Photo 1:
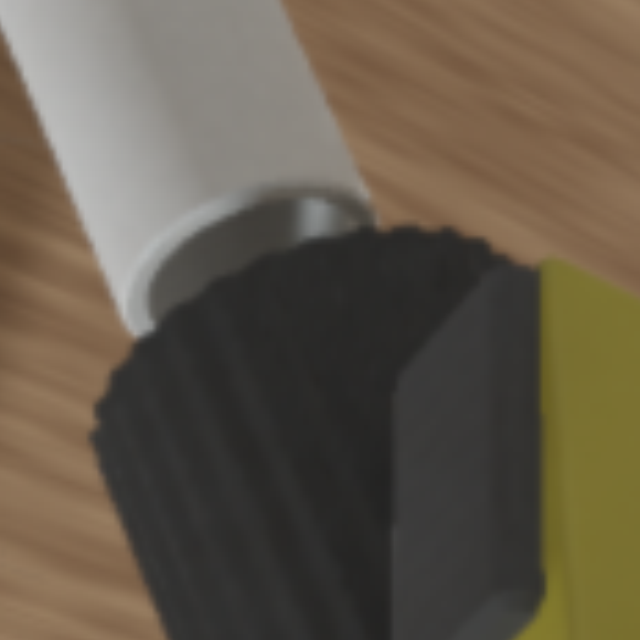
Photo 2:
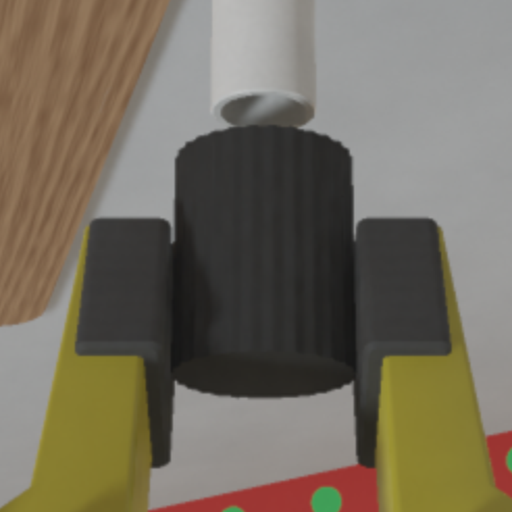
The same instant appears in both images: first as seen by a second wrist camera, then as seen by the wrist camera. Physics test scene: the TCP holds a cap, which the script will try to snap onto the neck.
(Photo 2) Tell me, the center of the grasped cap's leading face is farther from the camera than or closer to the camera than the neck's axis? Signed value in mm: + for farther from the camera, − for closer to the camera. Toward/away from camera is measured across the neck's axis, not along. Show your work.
Photo 2: leading end at (264, 160), neck at (263, 113)
Photo 1: leading end at (310, 372), neck at (252, 271)
Let g be the gap along the axis, d the offset away from photo 2's camera, and s the offset to the right in photo 2
s ≈ 0.1 mm
In photo 2 it looks 5.0 mm out along the axis: 0.91 g + 0.42 d = 5.0
In photo 1 it looks 0.5 mm across the axis (right is positive): 0.69 d + 0.72 s = 0.5
Solving: g = 5.2 mm, d = 0.6 mm
Answer: 0.6
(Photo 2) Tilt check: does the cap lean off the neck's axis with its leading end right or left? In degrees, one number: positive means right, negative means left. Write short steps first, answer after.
Leading end at (264, 160)
20 mm back along its center line: (263, 345)
If it were straight, that would be at (263, 345)
The difference has a component of 0.1 px left
At about 10.02 px/mm, that's 0.1 / 10.02 = 0.0 mm
Its tail end leans asin(0.0 / 20) = 0° that way
Answer: 0
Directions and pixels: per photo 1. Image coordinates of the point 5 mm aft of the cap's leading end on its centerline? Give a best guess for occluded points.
(353, 471)
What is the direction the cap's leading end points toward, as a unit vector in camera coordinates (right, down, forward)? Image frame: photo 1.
[-0.36, -0.79, 0.50]
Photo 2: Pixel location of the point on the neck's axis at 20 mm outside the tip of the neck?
(263, 293)
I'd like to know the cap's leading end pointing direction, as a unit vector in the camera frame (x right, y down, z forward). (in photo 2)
[0.00, -0.93, 0.37]
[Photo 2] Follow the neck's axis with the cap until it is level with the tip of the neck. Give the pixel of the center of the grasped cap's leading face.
(264, 115)
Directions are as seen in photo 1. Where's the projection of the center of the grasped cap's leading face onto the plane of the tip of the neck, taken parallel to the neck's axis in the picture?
(266, 272)
